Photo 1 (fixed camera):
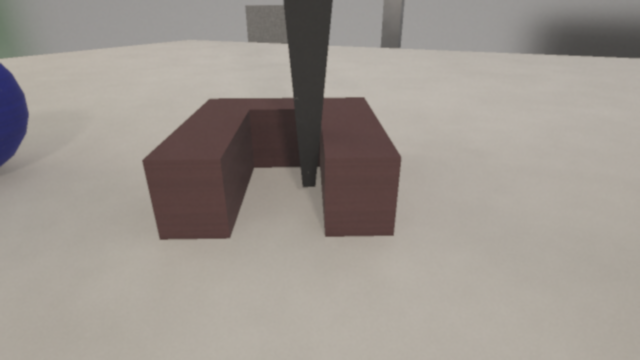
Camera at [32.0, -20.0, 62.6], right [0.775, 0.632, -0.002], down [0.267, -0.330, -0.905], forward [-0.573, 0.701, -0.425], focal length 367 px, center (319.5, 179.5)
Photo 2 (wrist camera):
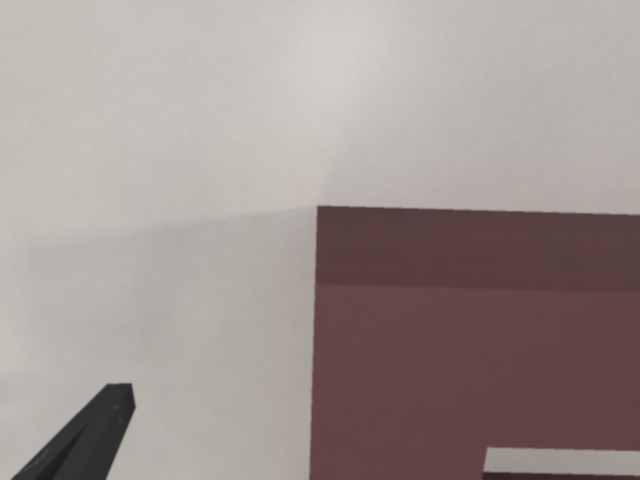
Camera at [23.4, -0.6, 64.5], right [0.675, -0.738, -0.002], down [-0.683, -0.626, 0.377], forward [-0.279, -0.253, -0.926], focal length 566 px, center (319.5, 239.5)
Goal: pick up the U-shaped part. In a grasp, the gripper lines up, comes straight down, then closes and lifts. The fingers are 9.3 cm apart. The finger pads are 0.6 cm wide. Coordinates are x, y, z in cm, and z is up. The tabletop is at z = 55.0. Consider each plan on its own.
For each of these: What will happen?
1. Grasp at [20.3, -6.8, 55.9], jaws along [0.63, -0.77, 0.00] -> It's held firmly, and lifts cleanly.
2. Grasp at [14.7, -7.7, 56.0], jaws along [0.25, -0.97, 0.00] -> It slips out as the fingers close.
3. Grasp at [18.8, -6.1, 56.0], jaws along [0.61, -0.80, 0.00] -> It's held firmly, and lifts cleanly.
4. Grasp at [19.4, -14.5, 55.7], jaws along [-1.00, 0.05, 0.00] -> It slips out as the fingers close.
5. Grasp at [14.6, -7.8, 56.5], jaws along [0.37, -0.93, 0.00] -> It slips out as the fingers close.
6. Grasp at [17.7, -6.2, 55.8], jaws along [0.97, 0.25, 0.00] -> A finger hits the U-shaped part on the way in.
